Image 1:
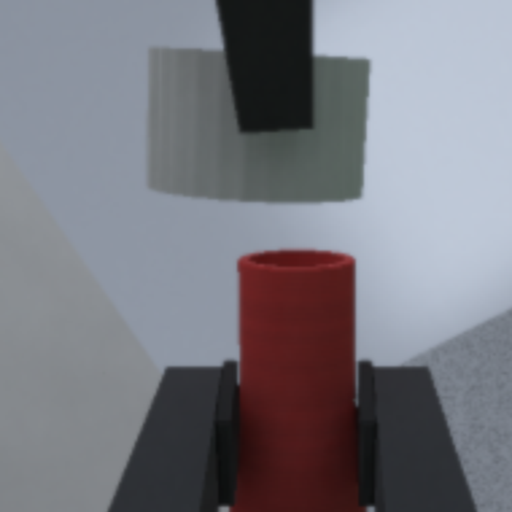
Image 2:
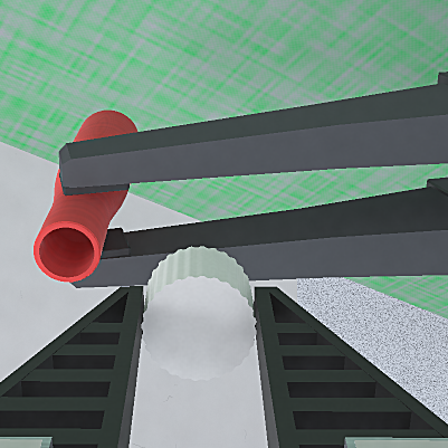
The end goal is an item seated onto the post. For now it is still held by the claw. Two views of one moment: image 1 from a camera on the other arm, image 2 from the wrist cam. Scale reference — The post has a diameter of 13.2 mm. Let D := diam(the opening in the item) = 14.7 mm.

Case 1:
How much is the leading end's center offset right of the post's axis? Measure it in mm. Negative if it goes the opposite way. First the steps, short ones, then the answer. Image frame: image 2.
Leading end at (198, 294), post at (66, 252)
Gap along the axis ≈ 10.4 mm
Pushed straight on, it lands at (197, 267)
Its miss has a component of 131.9 px right
Scale that way ≈ 5.06 px/mm
Offset = 131.9 / 5.06 = 26.1 mm
=> 26.1
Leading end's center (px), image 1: (255, 191)
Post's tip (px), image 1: (296, 258)
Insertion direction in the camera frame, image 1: [0.00, 0.96, 0.28]
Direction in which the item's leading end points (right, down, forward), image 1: [-0.05, 0.96, 0.26]
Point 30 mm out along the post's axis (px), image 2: (32, 343)
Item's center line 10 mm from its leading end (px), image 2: (198, 323)
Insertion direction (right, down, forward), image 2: [-0.02, -0.26, 0.96]
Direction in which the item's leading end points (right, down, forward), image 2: [0.00, -0.21, 0.98]
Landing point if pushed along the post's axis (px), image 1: (256, 305)
